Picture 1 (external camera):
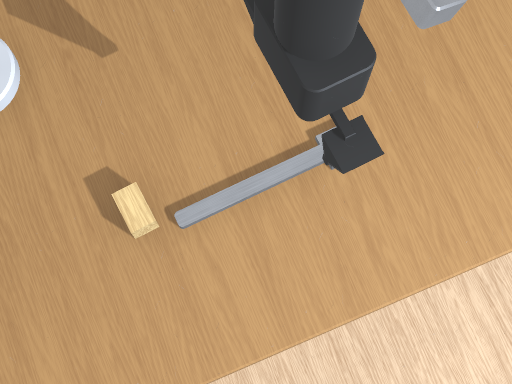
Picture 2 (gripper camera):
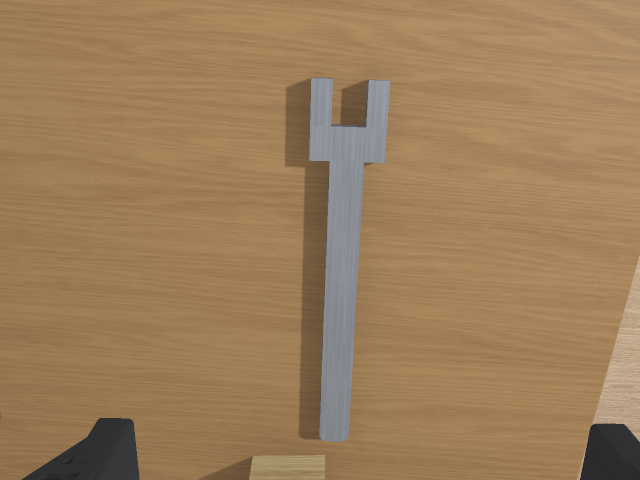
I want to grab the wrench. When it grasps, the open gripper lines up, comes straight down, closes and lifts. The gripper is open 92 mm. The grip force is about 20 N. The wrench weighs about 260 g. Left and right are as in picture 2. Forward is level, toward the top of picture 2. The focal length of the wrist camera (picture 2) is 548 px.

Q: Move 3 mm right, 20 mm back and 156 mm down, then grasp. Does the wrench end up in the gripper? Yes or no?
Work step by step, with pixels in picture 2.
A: Open fingertips: [249, 269] and [437, 272]
Their height above the table: 13 mm
Way in: clear.
Between the pads: nothing. They close 3 mm short of it.
Answer: No

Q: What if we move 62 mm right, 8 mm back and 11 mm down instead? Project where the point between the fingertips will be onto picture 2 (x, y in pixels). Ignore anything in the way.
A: [623, 447]

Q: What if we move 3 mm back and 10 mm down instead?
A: [358, 432]

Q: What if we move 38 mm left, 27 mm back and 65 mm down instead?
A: [231, 386]

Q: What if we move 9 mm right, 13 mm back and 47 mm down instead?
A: [377, 382]
